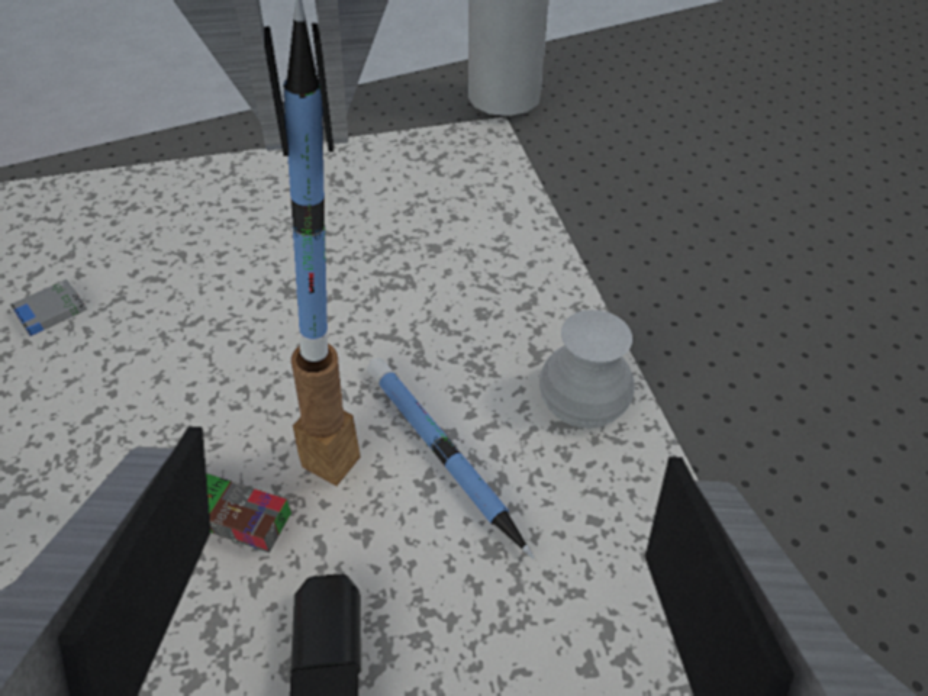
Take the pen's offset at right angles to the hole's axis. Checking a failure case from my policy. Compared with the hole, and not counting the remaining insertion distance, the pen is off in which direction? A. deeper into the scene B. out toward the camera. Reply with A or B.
B

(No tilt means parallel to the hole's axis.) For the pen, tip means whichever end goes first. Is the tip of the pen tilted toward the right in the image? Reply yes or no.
no
